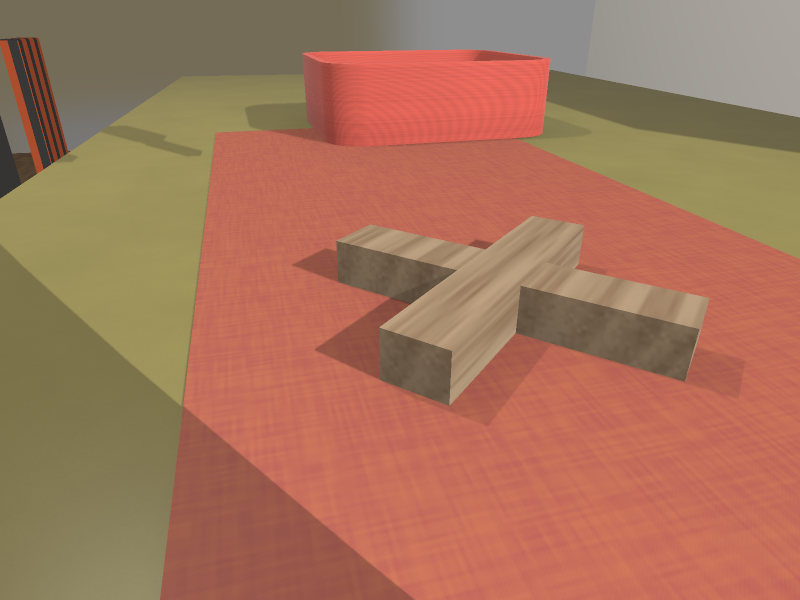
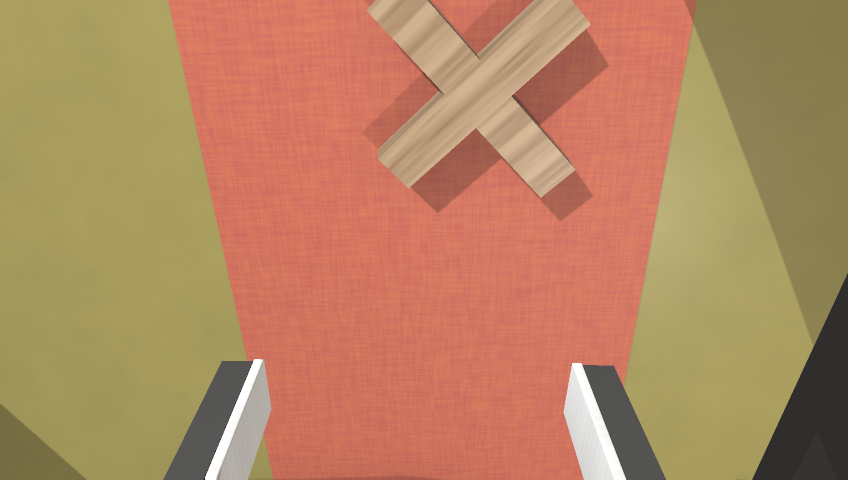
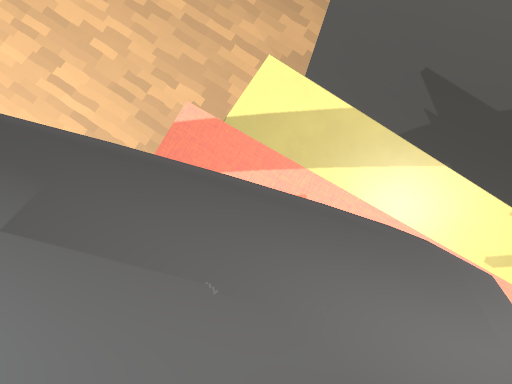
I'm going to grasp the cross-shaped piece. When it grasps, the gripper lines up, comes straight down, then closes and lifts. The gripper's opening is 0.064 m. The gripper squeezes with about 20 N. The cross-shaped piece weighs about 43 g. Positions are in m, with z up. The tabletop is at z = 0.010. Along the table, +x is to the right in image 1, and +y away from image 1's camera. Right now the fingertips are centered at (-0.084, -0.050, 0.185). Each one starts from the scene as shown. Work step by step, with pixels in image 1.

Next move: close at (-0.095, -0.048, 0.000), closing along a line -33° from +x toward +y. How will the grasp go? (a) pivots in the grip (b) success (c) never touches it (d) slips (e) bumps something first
Open fingertips: (434, 275) and (585, 314)
Their height above the table: -0.010 m
Way in: a finger hits the table at (423, 259).
Answer: e

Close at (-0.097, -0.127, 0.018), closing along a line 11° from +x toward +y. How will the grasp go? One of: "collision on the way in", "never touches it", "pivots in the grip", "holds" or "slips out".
Open fingertips: (430, 381) and (667, 355)
Their height above the table: 0.008 m
Way in: a finger hits the cross-shaped piece at (660, 317).
Answer: collision on the way in

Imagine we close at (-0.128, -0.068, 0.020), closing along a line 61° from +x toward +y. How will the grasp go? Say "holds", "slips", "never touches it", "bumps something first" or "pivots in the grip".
Open fingertips: (374, 303) and (459, 238)
Their height above the table: 0.010 m
Way in: clear.
The fingers overlap it by 0.006 m from their tips.
Width at the pads: 0.020 m
Once gripped, the pads press on it head-on.
Weight: about 43 g
Center of mass: (499, 289), 0.028 m horizontally from the middle of where it's gripped
The pads can hold that.
Answer: holds
